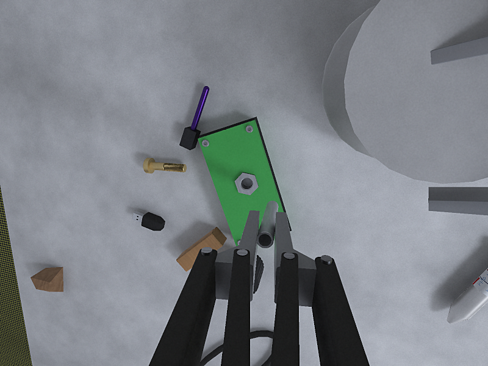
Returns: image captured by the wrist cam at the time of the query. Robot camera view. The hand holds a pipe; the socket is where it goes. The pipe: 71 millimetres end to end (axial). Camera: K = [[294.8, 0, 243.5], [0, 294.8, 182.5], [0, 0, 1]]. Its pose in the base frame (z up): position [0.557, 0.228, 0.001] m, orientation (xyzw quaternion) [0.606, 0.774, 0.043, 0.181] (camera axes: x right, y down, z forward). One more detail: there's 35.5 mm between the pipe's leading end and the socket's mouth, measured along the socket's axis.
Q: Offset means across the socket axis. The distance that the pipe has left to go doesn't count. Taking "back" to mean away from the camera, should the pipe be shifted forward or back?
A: forward

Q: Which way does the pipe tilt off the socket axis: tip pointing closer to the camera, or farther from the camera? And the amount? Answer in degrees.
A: farther, 5°

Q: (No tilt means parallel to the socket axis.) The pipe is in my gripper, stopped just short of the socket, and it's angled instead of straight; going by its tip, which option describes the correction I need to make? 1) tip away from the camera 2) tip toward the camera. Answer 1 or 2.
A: 2

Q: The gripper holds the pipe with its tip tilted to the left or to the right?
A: The tip is tilted to the right.

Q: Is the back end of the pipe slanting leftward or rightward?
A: It slants leftward.

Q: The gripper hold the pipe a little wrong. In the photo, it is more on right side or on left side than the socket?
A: Right side

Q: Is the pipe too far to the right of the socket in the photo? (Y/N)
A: Y

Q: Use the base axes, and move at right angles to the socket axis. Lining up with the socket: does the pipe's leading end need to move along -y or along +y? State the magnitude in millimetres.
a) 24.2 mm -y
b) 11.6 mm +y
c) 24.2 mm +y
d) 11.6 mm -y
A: a

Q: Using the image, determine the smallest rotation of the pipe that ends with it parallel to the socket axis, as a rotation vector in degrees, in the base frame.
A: [-3, 5, -1]

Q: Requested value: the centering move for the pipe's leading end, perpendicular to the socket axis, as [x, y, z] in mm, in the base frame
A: [-2.2, -24.2, 2.4]

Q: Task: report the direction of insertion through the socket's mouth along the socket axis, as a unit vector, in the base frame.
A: [0.06, -0.11, -0.99]

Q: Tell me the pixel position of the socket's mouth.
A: (246, 184)

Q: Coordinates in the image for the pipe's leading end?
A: (272, 206)

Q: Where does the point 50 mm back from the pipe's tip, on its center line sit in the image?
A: (267, 227)

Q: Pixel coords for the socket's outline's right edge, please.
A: (252, 185)

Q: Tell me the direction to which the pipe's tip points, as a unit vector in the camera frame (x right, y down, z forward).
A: [0.15, -0.16, 0.98]

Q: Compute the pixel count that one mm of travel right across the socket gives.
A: 1.2

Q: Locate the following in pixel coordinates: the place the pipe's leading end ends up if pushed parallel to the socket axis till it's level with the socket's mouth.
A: (273, 192)
